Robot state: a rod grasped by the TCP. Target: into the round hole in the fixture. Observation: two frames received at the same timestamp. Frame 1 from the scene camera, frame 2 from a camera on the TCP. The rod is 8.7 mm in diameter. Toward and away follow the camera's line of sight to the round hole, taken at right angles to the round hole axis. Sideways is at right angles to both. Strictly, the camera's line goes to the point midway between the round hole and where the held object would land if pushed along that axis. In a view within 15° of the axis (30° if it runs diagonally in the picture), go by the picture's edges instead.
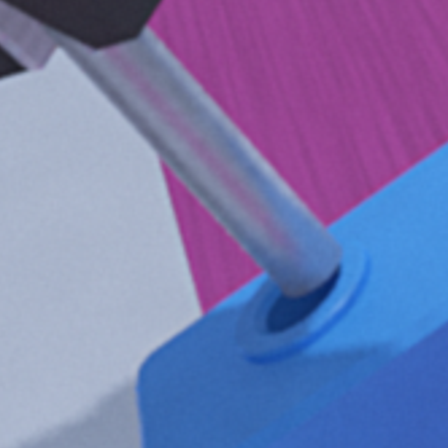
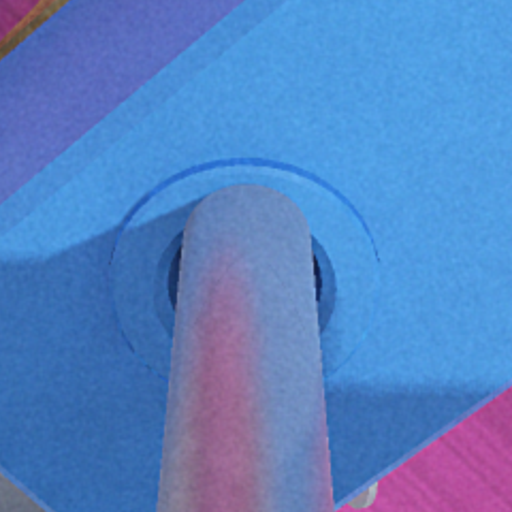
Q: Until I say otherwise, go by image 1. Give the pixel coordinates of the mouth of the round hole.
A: (297, 295)
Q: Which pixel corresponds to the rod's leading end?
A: (312, 269)
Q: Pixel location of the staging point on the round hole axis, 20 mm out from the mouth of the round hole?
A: (189, 176)
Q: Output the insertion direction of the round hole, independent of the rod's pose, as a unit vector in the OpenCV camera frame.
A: [0.50, 0.70, 0.51]
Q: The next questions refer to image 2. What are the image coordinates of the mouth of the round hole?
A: (244, 291)
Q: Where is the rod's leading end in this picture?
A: (247, 241)
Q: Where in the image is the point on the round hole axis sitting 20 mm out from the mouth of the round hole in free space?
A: (243, 471)
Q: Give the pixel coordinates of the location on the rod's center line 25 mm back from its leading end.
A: (245, 471)
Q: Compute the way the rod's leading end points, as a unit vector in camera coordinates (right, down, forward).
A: [-0.04, -0.39, 0.92]
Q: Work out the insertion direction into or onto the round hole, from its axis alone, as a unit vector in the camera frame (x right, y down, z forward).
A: [-0.04, -0.39, 0.92]
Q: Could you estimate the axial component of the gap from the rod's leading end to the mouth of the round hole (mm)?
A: 0 mm
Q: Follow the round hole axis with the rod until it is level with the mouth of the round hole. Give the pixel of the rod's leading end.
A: (247, 240)
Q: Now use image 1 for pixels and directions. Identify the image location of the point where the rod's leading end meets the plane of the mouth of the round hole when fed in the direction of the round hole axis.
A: (313, 270)
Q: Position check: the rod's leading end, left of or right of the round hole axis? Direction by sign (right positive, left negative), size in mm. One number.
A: 3
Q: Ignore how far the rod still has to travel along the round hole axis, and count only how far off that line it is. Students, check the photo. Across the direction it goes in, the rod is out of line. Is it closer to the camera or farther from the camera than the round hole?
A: Farther
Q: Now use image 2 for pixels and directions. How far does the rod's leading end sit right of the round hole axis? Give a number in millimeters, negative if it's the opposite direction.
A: 0
